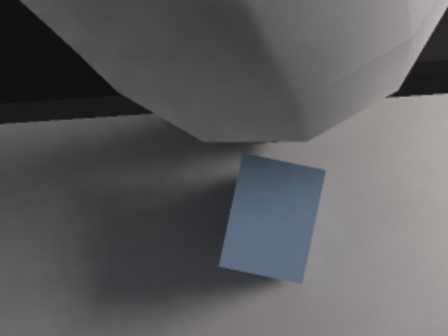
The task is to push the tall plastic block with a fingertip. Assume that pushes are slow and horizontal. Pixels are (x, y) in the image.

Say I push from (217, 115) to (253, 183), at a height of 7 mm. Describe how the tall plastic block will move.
It slides along with almost no turn.
